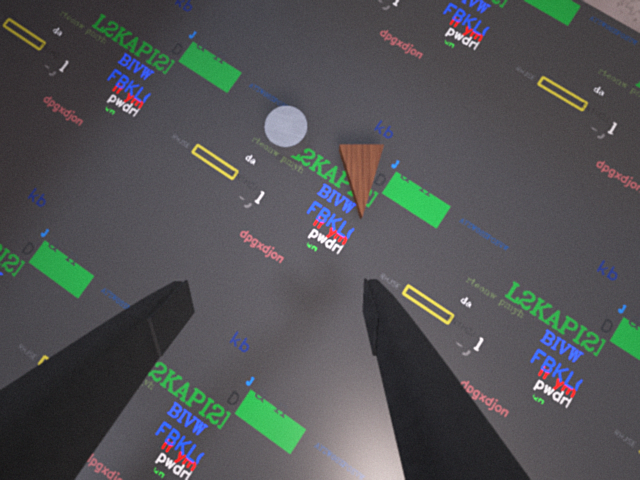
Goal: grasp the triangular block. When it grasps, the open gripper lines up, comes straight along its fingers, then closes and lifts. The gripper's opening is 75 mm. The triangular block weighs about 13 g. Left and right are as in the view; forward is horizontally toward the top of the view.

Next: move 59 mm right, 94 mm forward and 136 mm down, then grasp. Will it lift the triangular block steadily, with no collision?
Yes.

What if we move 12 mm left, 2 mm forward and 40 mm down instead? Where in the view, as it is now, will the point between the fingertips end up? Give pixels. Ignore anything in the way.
(269, 282)

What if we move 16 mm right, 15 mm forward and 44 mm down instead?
(316, 261)

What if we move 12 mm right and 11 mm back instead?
(303, 320)

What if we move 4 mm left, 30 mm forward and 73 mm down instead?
(290, 239)

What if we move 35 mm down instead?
(288, 287)

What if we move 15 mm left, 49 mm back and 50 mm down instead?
(266, 365)

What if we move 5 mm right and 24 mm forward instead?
(288, 241)

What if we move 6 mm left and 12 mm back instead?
(263, 324)
